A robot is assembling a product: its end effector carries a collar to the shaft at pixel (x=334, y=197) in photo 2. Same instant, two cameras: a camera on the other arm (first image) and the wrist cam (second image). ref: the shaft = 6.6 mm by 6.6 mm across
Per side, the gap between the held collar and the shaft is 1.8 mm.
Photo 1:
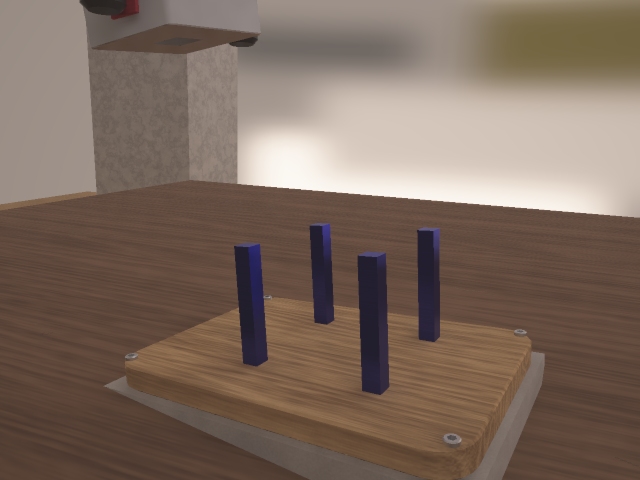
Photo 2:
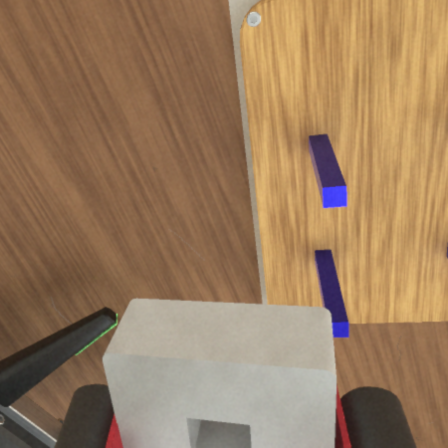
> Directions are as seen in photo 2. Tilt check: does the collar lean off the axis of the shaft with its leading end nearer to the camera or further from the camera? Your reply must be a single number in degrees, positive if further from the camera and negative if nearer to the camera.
2

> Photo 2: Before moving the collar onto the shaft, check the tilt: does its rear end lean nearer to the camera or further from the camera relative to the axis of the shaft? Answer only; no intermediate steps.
Nearer

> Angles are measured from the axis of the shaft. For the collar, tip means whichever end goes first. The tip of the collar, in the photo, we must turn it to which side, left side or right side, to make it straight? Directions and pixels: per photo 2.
left

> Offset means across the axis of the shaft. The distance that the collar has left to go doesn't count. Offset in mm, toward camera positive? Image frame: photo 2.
-2 mm

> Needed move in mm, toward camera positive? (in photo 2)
2 mm

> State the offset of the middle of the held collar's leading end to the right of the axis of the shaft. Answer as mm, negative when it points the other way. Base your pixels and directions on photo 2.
-27

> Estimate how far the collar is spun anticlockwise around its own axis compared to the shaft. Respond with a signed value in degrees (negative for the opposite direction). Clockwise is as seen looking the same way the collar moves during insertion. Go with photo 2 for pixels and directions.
-3

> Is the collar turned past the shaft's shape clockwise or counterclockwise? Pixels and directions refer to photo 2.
clockwise
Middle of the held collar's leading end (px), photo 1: (178, 41)
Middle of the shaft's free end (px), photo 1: (247, 244)
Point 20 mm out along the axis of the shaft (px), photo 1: (243, 189)
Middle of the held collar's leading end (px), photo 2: (230, 377)
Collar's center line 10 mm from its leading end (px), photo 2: (223, 420)
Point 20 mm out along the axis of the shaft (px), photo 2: (345, 232)
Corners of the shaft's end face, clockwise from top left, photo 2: (322, 188), (346, 185), (346, 206), (323, 208)
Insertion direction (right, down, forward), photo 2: [0.17, -0.47, 0.87]
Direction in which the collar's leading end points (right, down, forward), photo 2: [0.24, -0.44, 0.86]
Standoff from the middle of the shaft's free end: 66 mm
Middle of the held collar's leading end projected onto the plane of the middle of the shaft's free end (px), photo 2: (240, 213)
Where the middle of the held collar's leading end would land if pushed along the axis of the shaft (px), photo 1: (198, 261)

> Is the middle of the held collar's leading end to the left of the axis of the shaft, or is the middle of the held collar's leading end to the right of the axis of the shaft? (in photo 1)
Left

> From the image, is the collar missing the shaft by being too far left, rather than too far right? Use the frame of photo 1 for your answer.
Yes
